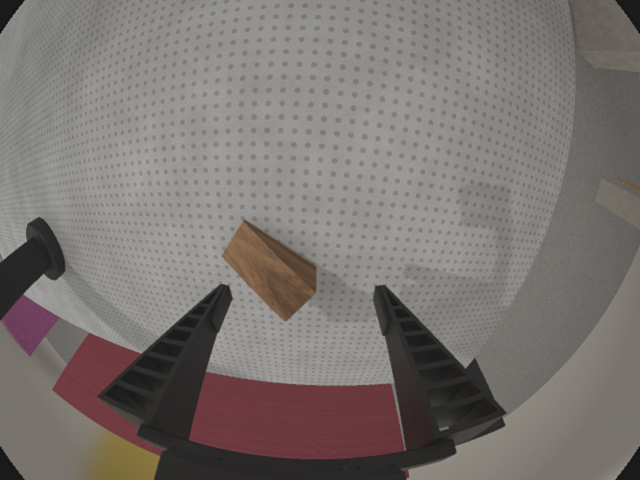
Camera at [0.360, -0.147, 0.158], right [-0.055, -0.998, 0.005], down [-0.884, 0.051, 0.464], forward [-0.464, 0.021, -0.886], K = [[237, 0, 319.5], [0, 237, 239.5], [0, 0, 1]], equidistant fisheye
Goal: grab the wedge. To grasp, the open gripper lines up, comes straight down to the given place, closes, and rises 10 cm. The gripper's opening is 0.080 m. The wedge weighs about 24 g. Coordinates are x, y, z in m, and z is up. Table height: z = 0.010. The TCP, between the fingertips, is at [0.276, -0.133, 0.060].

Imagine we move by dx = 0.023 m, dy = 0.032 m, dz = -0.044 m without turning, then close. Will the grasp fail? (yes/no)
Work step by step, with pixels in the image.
Open fingertips: [202, 226] and [314, 224]
Their height above the table: 0.006 m
Way in: clear.
The fingers overlap it by 0.003 m from their tips.
They meet a corner or a slope.
That's too steep for friction to hold.
Answer: yes

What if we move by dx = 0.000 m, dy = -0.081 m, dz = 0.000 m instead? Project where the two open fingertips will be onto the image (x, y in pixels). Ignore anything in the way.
[375, 286] and [489, 278]

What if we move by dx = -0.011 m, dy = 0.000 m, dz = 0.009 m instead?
[231, 316] and [375, 318]

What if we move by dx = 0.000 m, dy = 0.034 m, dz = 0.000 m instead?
[182, 290] and [311, 296]

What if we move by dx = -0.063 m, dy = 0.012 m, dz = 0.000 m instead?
[241, 355] and [349, 358]
